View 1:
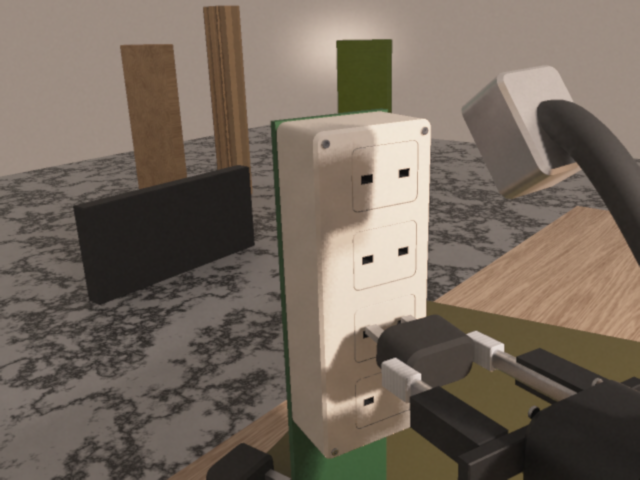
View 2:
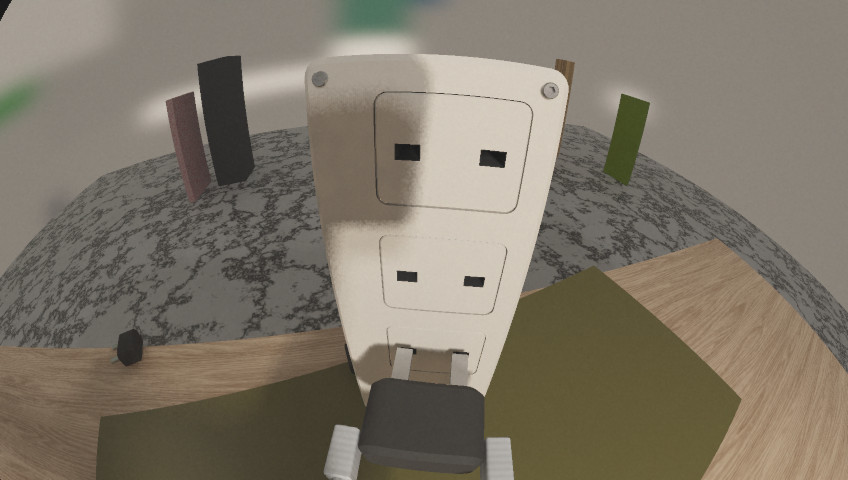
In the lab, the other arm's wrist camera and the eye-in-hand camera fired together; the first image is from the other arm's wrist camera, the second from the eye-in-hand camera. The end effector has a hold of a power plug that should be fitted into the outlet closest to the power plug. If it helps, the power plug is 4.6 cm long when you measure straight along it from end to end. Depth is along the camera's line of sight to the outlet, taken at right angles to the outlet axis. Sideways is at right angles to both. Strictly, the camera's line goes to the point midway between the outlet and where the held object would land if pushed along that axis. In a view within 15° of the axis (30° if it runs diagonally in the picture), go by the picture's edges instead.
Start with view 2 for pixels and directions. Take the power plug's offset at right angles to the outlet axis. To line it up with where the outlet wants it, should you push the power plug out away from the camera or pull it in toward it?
Push out
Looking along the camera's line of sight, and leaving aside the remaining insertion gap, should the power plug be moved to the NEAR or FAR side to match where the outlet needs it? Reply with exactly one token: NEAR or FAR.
FAR
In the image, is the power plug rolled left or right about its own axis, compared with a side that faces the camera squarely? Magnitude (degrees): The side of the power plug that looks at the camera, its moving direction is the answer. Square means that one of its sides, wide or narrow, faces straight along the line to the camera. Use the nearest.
1 degree left
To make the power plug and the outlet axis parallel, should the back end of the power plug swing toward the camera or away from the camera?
toward
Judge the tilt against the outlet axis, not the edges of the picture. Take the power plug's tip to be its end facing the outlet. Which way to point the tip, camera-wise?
Away from the camera.
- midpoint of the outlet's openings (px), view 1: [385, 328]
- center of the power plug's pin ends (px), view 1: [388, 323]
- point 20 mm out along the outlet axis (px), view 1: [408, 343]
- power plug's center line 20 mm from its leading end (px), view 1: [410, 341]
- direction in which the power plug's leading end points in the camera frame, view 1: [-0.47, -0.34, 0.82]
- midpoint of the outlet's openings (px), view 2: [434, 353]
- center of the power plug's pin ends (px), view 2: [432, 353]
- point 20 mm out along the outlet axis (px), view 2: [431, 394]
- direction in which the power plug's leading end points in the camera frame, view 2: [0.09, -0.63, 0.77]
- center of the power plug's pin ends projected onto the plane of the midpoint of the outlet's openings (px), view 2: [433, 346]
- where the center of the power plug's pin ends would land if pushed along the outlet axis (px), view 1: [384, 320]
